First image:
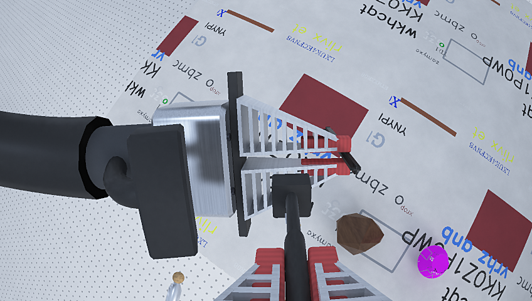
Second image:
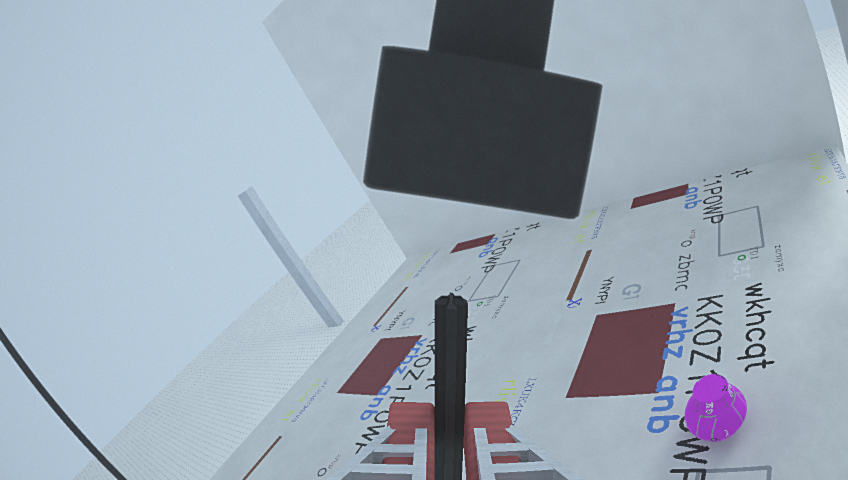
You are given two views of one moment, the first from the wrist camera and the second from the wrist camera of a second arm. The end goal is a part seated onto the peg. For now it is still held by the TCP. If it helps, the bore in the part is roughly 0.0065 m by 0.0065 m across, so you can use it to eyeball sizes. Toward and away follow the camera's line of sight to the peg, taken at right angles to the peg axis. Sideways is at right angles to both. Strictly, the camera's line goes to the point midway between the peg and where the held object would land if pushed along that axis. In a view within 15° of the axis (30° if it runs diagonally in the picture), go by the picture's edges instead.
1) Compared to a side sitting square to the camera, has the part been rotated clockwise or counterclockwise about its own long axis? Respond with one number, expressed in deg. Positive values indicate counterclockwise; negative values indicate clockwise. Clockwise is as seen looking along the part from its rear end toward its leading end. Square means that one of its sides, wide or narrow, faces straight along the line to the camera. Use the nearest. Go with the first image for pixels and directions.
-3
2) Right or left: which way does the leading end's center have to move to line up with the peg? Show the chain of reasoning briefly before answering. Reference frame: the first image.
Leading end at (290, 189), peg at (356, 169)
Gap along the axis ≈ 25.0 mm
Pushed straight on, it lands at (289, 171)
Its miss has a component of 63.0 px left
Scale that way ≈ 1.83 px/mm
Offset = 63.0 / 1.83 = 34.4 mm
Answer: Right
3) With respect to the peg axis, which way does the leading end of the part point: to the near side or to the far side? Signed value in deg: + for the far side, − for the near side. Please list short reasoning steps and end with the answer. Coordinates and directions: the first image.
Leading end at (290, 189)
50 mm back along its center line: (296, 267)
If it were straight, that would be at (295, 250)
The difference has a component of 17.9 px to the far side
At about 2.55 px/mm, that's 17.9 / 2.55 = 7.0 mm
Its rear end leans asin(7.0 / 50) = 8° that way, so its leading end points to the near side
Answer: -8
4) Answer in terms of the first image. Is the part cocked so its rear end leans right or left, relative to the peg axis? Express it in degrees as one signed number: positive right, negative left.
-3
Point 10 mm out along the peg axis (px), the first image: (360, 176)
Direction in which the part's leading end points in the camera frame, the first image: [0.02, -0.40, 0.92]
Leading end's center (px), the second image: (466, 188)
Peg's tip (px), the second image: (451, 296)
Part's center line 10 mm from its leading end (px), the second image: (483, 79)
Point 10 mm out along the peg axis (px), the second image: (451, 242)
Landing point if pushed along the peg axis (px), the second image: (461, 418)
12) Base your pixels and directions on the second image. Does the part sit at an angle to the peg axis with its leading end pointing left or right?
Left
